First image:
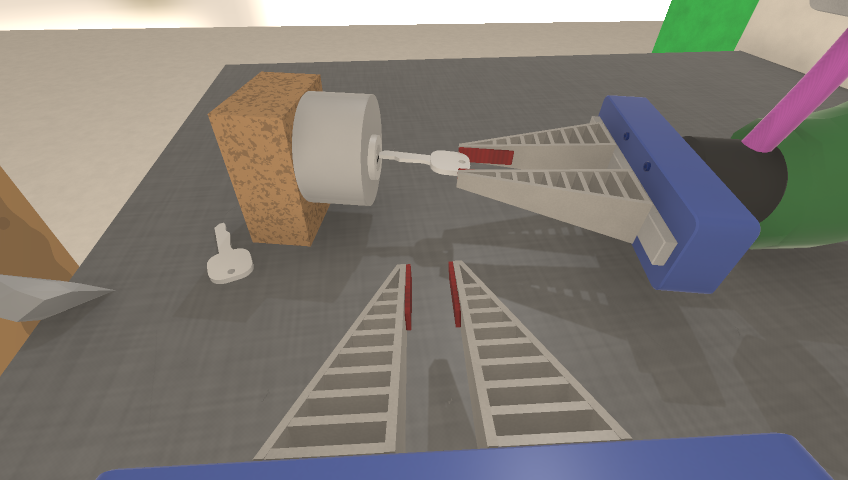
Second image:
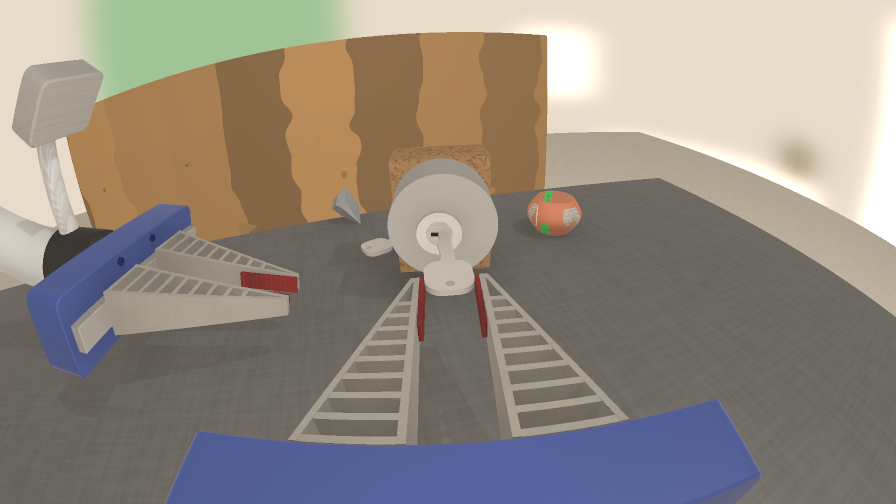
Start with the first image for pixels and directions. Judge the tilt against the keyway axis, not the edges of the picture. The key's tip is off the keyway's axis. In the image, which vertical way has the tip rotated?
Up

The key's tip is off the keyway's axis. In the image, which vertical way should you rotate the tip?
Down

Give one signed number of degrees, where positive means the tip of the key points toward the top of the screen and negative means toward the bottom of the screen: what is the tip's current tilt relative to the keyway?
3

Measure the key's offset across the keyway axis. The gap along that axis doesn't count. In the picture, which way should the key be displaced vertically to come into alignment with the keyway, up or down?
Down

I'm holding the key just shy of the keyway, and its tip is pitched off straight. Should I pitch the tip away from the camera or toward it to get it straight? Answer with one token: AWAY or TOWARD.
AWAY

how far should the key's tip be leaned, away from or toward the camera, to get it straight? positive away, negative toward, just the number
+6°

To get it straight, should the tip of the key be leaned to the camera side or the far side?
Lean it 6° to the far side.
